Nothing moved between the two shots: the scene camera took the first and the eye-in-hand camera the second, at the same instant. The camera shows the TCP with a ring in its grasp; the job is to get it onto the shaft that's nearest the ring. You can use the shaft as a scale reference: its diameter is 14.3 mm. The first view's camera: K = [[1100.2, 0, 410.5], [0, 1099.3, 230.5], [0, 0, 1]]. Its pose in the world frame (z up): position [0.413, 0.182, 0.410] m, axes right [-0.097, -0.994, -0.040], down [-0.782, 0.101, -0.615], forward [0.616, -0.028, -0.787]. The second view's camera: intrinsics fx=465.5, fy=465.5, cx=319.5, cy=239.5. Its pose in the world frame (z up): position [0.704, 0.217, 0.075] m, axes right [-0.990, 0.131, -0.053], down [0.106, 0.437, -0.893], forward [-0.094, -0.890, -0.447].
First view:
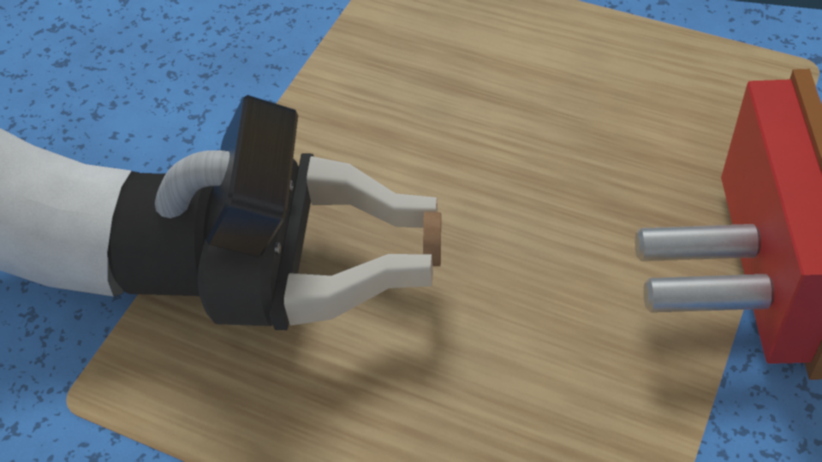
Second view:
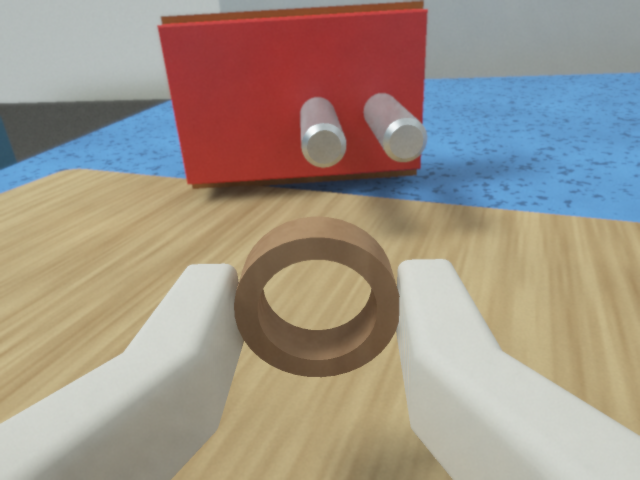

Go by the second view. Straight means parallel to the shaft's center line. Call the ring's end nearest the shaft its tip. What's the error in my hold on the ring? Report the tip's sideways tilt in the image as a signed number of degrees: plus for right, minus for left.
2.2°
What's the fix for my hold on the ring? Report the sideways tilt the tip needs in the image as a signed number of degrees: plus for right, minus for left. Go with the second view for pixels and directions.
-2.2°
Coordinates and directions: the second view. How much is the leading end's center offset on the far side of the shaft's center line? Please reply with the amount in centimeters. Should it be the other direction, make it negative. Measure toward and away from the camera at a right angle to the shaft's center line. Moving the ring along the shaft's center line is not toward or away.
-0.16
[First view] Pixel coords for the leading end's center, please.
(440, 239)
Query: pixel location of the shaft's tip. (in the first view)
(637, 244)
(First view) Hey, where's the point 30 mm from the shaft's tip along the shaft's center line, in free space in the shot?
(566, 247)
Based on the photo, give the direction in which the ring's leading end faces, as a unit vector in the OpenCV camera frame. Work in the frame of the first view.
[1.00, 0.01, -0.03]
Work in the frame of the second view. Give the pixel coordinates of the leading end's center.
(317, 285)
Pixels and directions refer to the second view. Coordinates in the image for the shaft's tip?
(324, 147)
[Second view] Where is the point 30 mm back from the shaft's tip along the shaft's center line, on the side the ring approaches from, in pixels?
(330, 178)
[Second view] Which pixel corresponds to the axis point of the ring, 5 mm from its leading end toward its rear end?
(317, 303)
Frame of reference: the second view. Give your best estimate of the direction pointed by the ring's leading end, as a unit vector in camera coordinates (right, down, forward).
[-0.01, -0.43, 0.90]
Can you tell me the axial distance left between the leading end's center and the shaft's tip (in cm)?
8.29 cm
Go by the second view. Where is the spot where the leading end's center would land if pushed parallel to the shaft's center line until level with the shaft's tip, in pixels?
(306, 144)
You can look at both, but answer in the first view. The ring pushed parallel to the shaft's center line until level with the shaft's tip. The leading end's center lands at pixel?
(635, 232)
